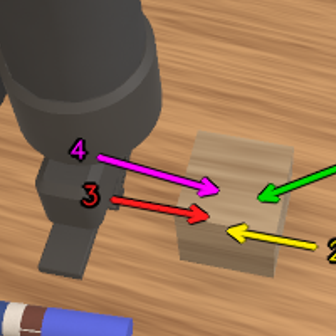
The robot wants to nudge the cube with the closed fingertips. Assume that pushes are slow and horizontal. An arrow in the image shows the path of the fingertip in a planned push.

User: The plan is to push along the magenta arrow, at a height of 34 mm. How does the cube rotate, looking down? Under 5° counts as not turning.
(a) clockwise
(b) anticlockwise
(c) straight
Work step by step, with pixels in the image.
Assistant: The push goes from [99, 157] to [215, 190].
In the image, it goes mostly right.
The center of mass is at [235, 204]. Projected to the push's height, it's at [235, 194].
The push's line passes through the center of mass.
Pushing right, through the center of mass, slides it with almost no turn.
Answer: c
